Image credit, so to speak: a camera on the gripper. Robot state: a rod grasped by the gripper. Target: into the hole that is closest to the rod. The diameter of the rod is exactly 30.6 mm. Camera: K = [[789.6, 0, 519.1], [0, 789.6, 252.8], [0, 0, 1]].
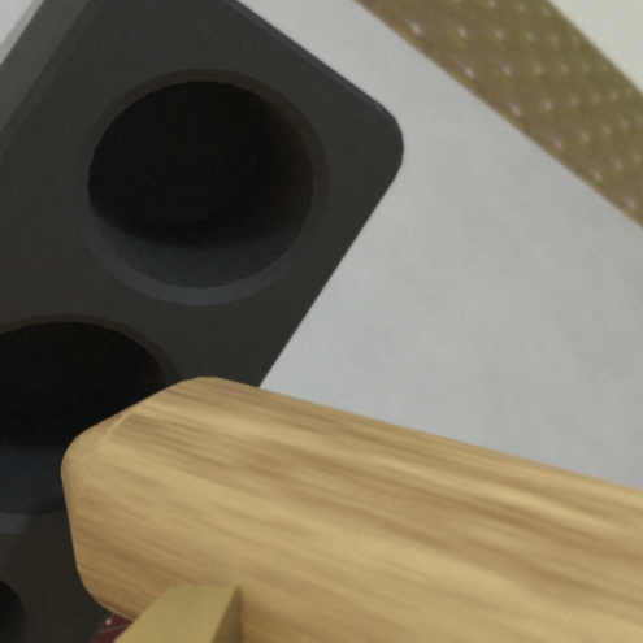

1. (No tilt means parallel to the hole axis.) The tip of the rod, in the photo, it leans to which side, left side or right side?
left
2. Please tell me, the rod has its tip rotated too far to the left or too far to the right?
Too far to the left.
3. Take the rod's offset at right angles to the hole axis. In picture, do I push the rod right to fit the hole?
No
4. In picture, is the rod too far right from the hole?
Yes
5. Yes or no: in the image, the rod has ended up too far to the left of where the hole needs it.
No
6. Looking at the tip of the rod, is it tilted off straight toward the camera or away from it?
Away
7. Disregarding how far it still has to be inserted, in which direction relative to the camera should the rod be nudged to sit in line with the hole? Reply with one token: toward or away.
toward
